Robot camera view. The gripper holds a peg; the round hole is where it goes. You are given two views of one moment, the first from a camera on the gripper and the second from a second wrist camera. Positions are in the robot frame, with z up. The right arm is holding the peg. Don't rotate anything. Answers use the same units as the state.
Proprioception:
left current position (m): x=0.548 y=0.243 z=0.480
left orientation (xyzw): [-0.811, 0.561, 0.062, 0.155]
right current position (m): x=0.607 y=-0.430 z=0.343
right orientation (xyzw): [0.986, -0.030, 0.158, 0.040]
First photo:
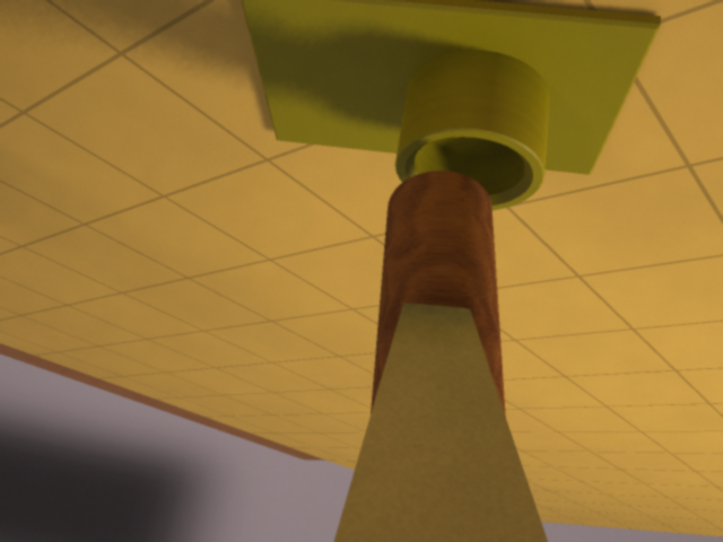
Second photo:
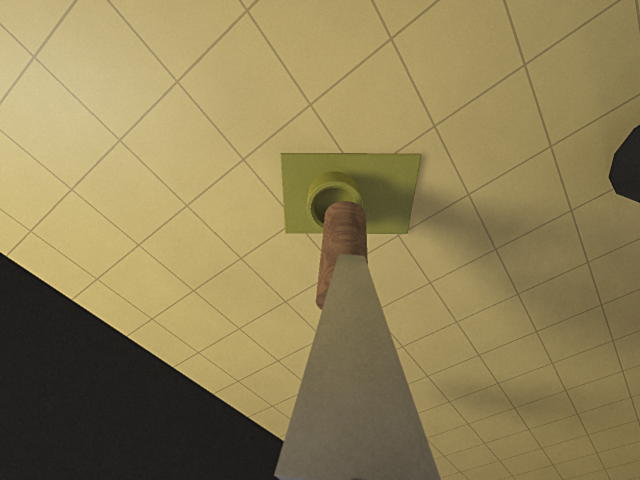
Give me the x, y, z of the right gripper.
x=0.607 y=-0.430 z=0.343
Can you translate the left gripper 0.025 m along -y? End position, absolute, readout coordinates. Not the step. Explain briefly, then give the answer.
Now at x=0.548 y=0.243 z=0.480
Move by x=0.000 y=-0.025 z=0.000
x: 0.548 + 0.000 = 0.548
y: 0.243 - 0.025 = 0.218
z: 0.480 + 0.000 = 0.480
Answer: x=0.548 y=0.218 z=0.480
